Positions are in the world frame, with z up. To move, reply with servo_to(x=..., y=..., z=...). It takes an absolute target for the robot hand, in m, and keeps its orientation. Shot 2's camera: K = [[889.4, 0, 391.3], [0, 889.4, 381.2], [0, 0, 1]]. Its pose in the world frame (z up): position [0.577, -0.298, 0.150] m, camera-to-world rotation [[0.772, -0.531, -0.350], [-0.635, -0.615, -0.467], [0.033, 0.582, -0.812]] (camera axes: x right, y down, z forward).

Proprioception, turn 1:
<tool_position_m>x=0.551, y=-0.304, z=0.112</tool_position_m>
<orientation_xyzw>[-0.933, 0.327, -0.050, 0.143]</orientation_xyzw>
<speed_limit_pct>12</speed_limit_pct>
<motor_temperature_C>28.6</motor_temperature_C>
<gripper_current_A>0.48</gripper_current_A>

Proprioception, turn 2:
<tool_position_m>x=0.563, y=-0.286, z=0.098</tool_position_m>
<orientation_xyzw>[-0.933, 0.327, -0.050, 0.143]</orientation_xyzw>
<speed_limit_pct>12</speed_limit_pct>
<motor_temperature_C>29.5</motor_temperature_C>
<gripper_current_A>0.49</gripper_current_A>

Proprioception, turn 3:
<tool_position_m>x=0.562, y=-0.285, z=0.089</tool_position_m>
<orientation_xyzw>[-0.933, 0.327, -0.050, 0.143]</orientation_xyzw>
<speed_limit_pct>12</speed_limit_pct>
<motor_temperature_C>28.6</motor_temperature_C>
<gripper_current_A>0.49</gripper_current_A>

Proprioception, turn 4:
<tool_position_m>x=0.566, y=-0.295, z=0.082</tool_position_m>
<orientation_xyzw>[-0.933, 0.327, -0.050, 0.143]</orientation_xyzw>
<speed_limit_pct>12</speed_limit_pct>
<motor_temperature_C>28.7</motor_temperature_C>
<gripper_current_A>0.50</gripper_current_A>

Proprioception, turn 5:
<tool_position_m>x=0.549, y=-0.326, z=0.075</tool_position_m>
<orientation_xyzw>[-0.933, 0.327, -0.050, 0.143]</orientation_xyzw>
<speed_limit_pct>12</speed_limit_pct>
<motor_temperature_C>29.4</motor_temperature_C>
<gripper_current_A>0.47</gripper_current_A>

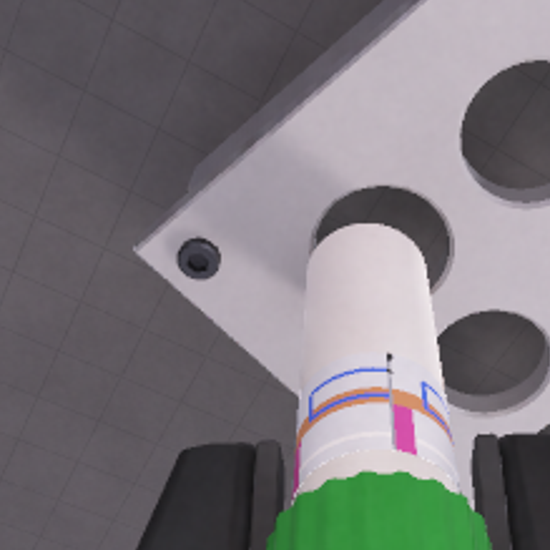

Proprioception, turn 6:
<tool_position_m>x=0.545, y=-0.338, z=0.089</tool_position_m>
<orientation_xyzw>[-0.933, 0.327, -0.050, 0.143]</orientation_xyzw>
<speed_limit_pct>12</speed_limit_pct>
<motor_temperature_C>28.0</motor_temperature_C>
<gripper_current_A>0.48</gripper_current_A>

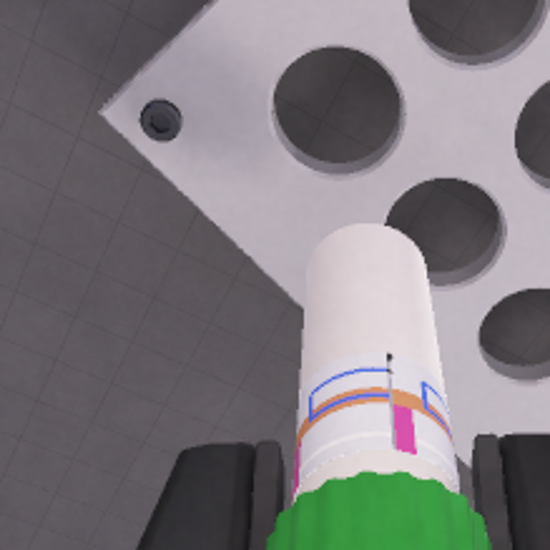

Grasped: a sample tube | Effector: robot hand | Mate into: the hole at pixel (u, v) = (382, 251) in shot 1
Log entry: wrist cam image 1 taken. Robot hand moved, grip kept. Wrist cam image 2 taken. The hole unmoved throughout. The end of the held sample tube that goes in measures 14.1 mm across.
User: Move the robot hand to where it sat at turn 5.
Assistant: servo_to(x=0.549, y=-0.326, z=0.075)
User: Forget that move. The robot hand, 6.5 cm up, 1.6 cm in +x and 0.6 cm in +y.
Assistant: servo_to(x=0.561, y=-0.332, z=0.154)
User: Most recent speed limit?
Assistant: 12%
